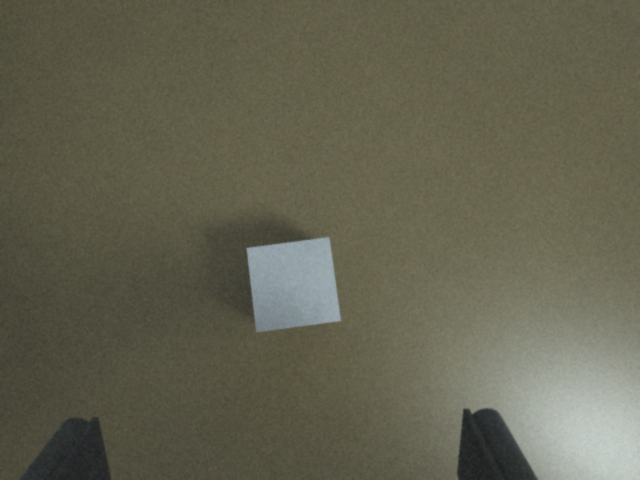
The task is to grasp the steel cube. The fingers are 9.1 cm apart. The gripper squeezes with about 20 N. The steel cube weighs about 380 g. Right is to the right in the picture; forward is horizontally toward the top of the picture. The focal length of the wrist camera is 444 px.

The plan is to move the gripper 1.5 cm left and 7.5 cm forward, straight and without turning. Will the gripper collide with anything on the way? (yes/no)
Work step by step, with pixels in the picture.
Path of the gripper's tip: [283, 445] to [230, 162]
Height above the table: 11.1 cm to 11.1 cm
Nothing is in the way.
Answer: no

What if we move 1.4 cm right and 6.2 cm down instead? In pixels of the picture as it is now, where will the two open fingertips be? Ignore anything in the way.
[215, 395] and [445, 390]

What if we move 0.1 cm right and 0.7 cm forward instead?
[112, 421] and [462, 413]
